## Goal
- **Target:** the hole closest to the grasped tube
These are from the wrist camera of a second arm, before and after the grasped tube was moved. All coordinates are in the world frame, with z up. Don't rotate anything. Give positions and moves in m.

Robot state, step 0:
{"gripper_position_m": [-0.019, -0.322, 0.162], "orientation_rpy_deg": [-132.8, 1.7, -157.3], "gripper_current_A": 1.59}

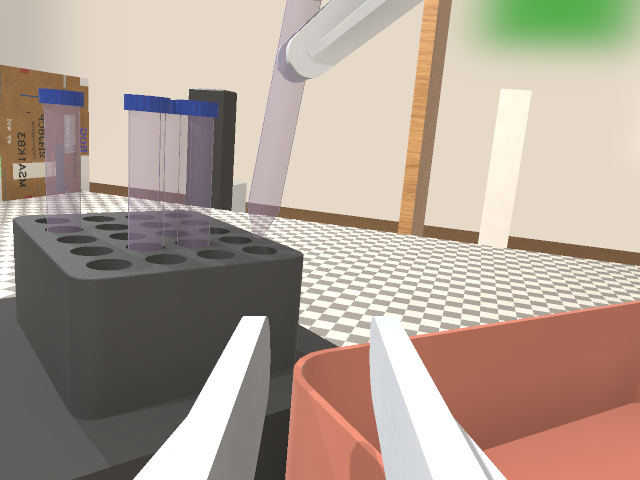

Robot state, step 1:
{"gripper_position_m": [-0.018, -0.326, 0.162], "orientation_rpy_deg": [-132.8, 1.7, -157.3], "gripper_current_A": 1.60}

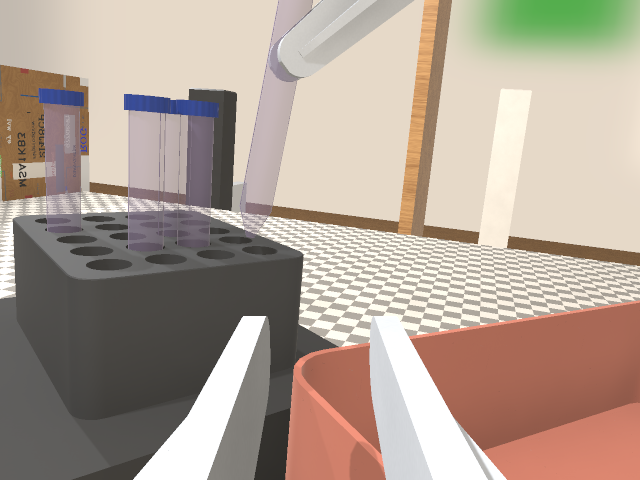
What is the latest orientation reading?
[-132.8, 1.7, -157.3]
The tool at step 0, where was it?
[-0.019, -0.322, 0.162]
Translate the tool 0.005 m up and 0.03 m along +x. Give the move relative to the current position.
[0.030, 0.000, 0.005]
